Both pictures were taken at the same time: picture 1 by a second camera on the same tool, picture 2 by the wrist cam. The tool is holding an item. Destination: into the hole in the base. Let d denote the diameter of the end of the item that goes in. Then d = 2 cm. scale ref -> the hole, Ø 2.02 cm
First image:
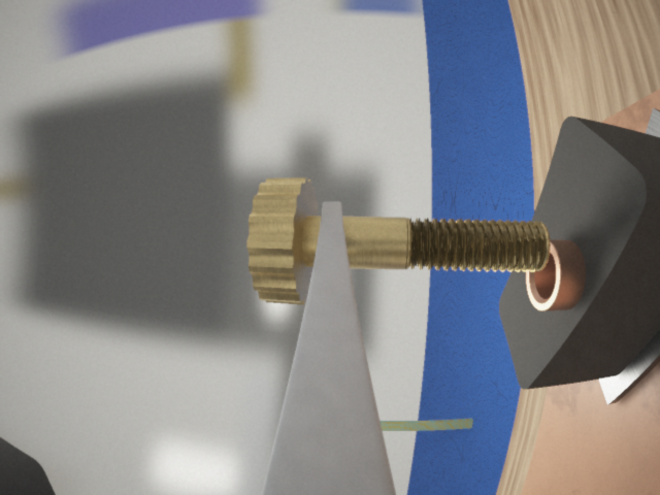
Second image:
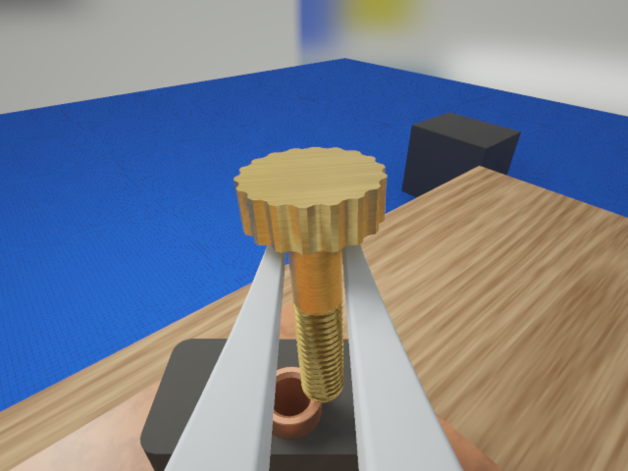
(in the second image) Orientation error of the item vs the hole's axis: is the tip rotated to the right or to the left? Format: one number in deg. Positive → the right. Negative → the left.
3

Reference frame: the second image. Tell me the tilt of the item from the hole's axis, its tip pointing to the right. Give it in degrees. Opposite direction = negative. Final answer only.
3

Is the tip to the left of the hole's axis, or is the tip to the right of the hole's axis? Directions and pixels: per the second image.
Right

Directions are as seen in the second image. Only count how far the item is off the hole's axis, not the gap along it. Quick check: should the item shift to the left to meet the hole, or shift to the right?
It should shift to the left.

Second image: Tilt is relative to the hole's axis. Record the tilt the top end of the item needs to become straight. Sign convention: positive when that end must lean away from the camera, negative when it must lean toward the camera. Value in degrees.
-3°

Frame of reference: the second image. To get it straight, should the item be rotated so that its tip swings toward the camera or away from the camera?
Away from the camera
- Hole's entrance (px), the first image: (541, 275)
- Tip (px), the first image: (540, 246)
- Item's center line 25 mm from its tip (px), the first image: (481, 245)
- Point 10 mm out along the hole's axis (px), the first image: (521, 275)
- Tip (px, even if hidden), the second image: (322, 384)
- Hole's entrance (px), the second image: (290, 393)
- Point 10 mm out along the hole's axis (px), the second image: (289, 381)
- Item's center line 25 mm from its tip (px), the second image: (320, 347)
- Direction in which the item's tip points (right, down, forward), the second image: [0.05, 0.85, 0.53]
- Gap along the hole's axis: 7.0 mm
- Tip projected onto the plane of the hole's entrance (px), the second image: (322, 393)
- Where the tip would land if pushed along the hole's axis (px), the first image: (554, 247)
